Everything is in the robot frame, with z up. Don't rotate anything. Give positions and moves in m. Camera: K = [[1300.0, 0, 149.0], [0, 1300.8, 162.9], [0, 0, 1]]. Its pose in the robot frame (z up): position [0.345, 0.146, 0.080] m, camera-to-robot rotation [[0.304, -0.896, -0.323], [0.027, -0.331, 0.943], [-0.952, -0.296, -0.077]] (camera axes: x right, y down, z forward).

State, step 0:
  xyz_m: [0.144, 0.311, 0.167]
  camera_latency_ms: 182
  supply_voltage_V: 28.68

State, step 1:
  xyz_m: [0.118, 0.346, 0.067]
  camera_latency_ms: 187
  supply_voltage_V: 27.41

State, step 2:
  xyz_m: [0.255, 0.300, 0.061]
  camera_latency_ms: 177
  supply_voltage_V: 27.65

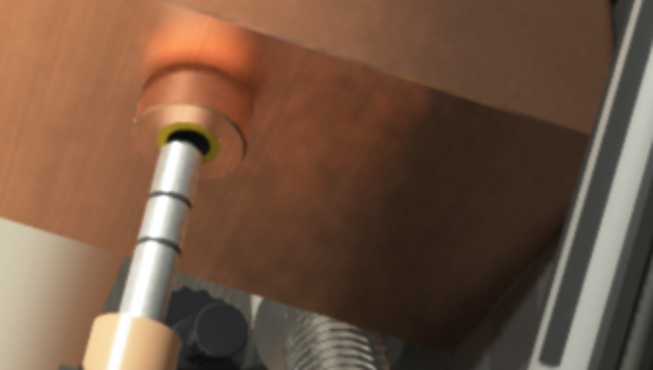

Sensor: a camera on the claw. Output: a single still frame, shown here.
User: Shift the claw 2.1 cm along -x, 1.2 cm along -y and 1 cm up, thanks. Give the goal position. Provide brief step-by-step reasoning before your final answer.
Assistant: Now at [0.255, 0.300, 0.061]
Move by [-0.021, -0.012, 0.010]
x: 0.255 - 0.021 = 0.234
y: 0.300 - 0.012 = 0.288
z: 0.061 + 0.010 = 0.071
=> [0.234, 0.288, 0.071]

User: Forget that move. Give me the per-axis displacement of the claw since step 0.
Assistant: [0.111, -0.011, -0.106]

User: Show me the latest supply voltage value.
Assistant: 27.65 V
